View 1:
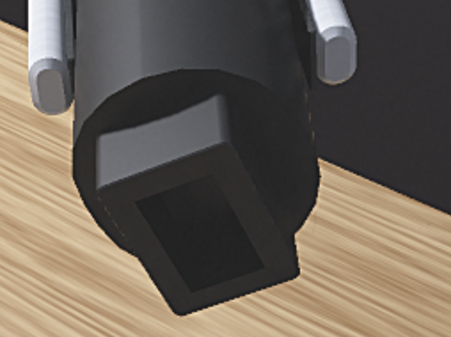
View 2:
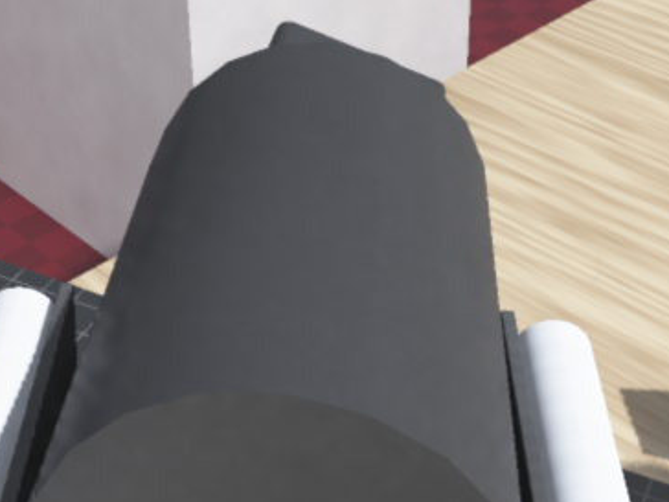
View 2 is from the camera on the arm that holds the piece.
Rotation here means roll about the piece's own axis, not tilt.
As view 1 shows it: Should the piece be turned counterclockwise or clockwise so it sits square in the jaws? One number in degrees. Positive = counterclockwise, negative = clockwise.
-20
